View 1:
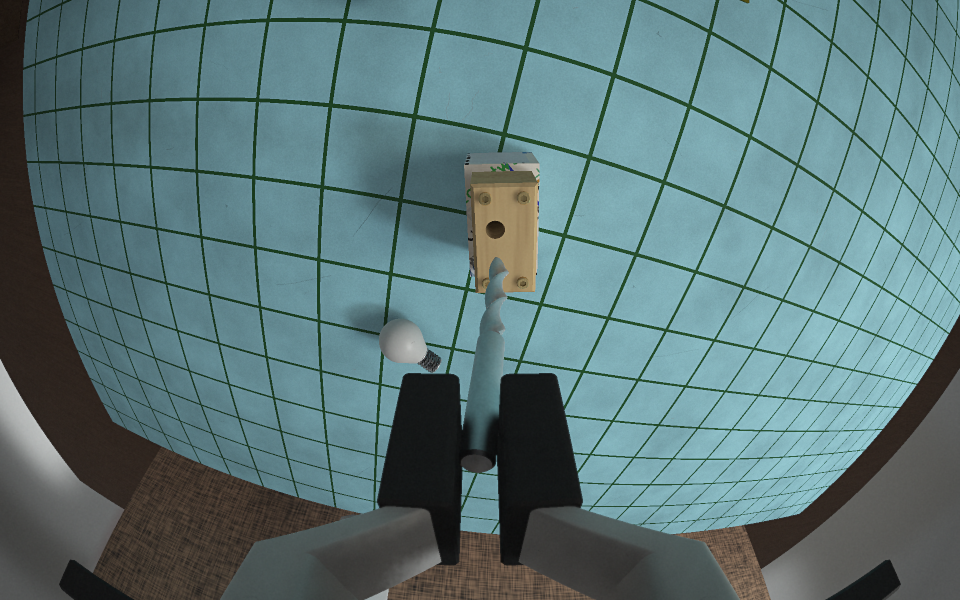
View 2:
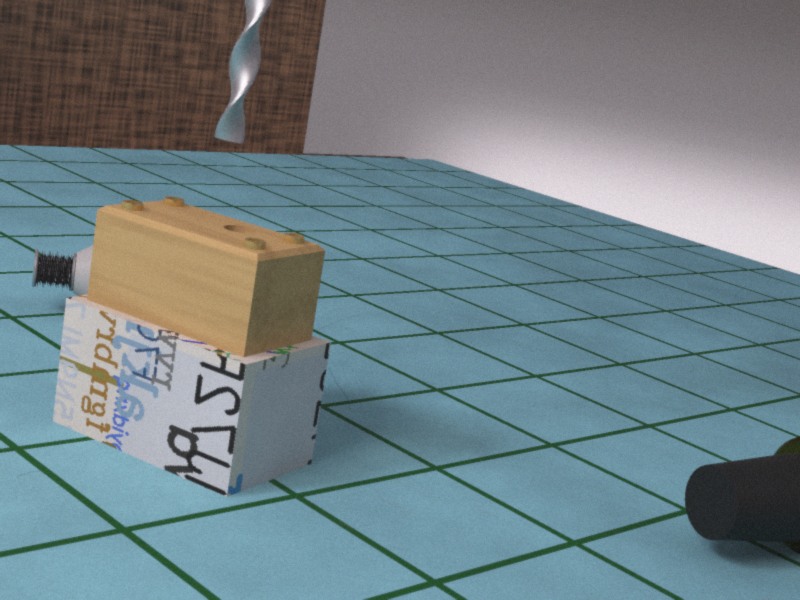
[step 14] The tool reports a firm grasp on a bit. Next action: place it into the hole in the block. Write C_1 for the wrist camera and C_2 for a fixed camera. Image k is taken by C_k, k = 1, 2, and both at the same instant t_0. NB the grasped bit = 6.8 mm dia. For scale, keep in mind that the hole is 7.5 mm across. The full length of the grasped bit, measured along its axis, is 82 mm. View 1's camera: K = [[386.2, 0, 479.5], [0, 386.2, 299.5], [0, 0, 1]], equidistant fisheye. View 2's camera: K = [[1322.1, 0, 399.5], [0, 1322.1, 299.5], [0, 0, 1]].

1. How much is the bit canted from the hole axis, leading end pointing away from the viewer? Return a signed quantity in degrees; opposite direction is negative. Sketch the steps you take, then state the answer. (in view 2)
If it were straight, the bit would be seen about 82° from end-on
It's seen about 84° from end-on
Its rear end leans 84 - 82 = 2° away from the viewer, so its leading end points toward the viewer
Answer: -2
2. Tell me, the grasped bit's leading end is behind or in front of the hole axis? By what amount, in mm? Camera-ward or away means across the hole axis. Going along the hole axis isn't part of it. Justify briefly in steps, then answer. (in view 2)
View 2: leading end at [228, 140], hole at [239, 229]
View 1: leading end at [499, 265], hole at [495, 229]
Let g be the gap along the axis, d the offset away from view 2's camera, and s the offset to the right in view 2
s ≈ -5.3 mm
In view 2 it looks 19.7 mm out along the axis: 0.98 g + 0.21 d = 19.7
In view 1 it looks 0.9 mm across the axis (right is positive): -0.81 d - 0.59 s = 0.9
Solving: g = 19.5 mm, d = 2.7 mm
Answer: behind, 2.7 mm
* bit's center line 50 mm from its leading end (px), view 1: [489, 352]
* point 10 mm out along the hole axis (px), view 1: [495, 239]
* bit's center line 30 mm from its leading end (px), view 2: [255, 9]
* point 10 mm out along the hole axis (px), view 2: [245, 186]
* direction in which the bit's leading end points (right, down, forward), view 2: [-0.23, 0.95, 0.19]
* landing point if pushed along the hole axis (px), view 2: [217, 223]
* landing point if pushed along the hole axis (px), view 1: [498, 243]
